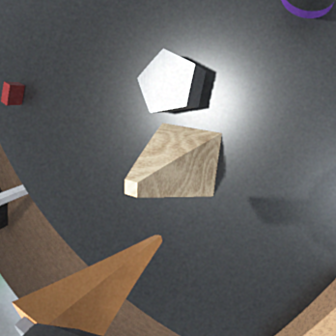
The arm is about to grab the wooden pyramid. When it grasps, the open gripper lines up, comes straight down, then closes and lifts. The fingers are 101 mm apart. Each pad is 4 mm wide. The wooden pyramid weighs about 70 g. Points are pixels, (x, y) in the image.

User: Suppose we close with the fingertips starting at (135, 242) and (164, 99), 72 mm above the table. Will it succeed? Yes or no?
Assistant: Yes
